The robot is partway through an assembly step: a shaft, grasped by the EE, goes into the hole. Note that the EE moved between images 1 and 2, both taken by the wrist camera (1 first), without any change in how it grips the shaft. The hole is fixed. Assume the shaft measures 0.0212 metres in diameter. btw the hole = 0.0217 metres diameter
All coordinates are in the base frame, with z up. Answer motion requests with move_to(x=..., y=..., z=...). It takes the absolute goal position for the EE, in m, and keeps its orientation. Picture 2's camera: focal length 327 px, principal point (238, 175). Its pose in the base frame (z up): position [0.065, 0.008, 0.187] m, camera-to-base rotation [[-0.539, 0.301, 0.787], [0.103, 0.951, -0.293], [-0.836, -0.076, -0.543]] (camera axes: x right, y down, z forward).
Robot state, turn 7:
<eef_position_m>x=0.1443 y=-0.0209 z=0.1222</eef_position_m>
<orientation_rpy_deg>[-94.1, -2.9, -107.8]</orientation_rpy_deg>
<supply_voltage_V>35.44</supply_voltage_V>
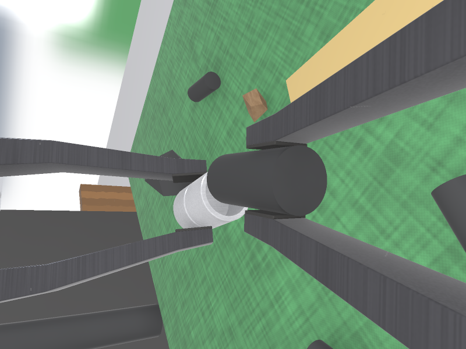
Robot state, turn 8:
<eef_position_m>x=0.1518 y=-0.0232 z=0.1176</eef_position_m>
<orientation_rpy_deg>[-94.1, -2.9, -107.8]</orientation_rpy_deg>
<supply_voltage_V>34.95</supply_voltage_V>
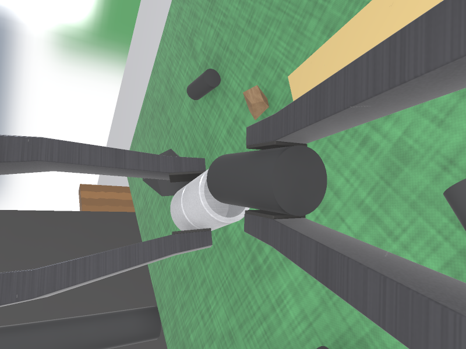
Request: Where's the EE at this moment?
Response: x=0.1518 y=-0.0232 z=0.1176
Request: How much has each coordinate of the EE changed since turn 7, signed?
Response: x=0.0075 y=-0.0023 z=-0.0046
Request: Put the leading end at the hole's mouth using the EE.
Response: move_to(x=0.1566, y=-0.0184, z=0.1167)
